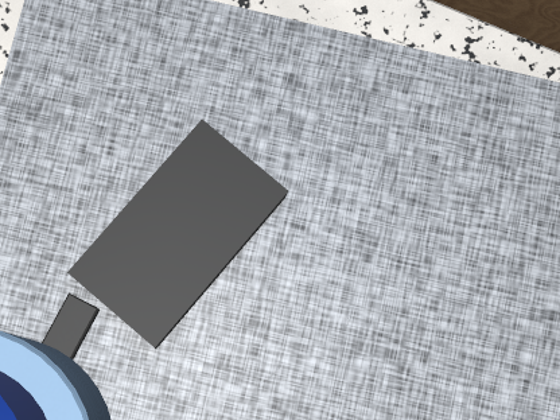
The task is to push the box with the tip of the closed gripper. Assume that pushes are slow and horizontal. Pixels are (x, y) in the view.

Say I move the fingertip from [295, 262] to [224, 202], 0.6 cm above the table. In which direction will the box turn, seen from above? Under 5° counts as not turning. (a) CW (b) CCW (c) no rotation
b
